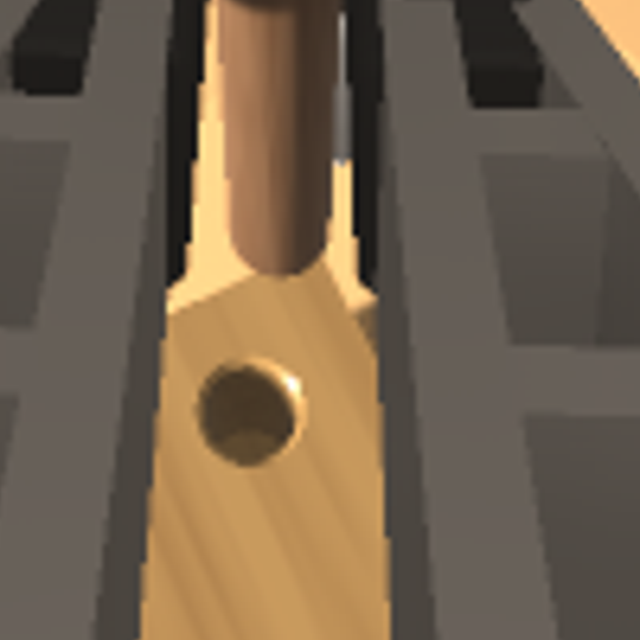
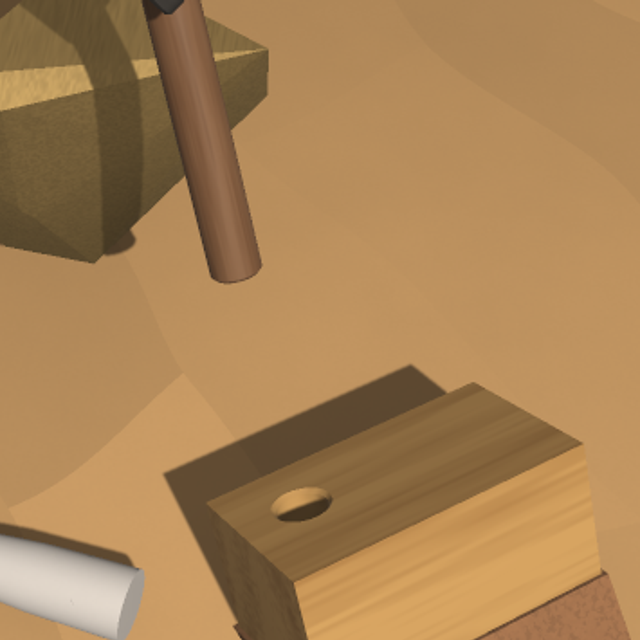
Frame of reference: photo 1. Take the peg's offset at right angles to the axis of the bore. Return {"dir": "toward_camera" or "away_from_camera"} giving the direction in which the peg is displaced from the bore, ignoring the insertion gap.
{"dir": "away_from_camera"}
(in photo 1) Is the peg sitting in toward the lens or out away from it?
out
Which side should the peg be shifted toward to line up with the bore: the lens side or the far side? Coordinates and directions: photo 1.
the lens side
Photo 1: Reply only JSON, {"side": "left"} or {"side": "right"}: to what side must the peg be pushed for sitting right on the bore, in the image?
{"side": "left"}
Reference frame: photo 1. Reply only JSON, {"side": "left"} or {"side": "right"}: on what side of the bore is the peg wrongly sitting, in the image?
{"side": "right"}
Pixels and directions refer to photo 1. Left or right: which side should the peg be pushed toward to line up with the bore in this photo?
left
